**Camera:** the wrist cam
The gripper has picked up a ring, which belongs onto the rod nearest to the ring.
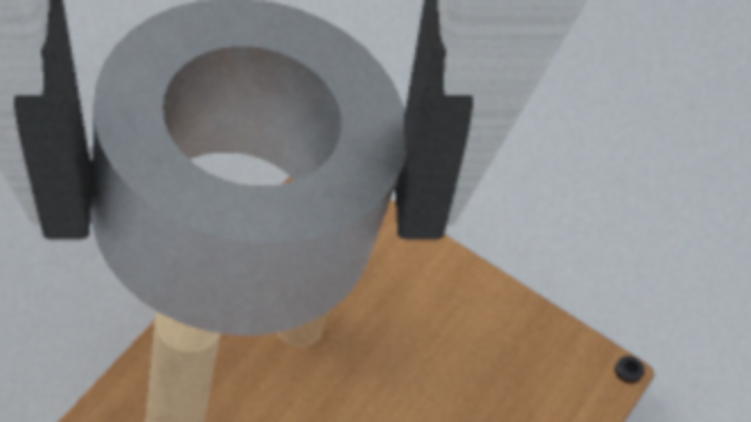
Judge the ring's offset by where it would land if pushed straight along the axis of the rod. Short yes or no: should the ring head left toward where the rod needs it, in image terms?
Yes
